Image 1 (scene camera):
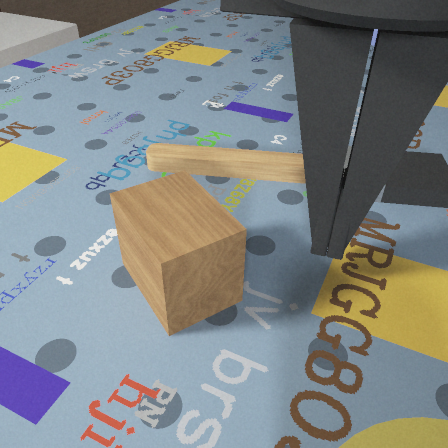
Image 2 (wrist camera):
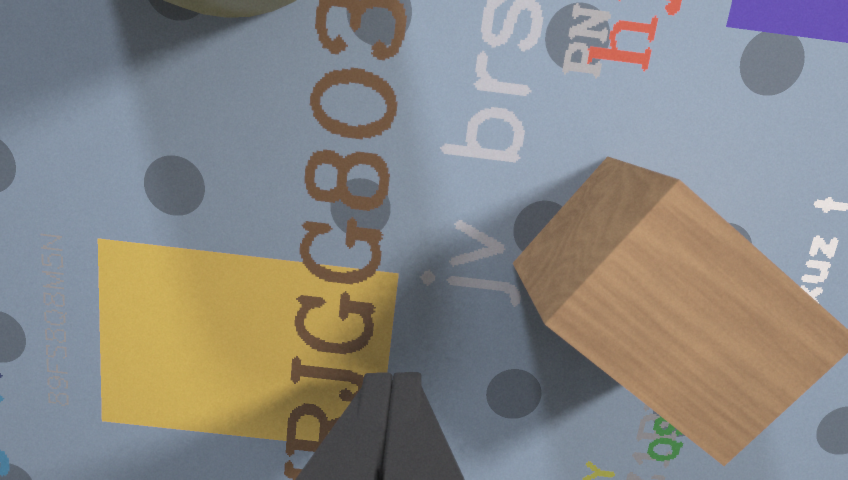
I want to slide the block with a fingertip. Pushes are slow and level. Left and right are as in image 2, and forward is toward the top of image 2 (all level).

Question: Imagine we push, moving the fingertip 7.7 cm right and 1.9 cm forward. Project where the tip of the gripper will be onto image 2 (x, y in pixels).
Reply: (689, 337)

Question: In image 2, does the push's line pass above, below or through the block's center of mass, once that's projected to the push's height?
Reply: Below it

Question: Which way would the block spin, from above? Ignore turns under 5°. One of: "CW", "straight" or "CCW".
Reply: CCW

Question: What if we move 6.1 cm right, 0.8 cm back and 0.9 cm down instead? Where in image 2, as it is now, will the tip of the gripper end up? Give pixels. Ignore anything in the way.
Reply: (608, 410)
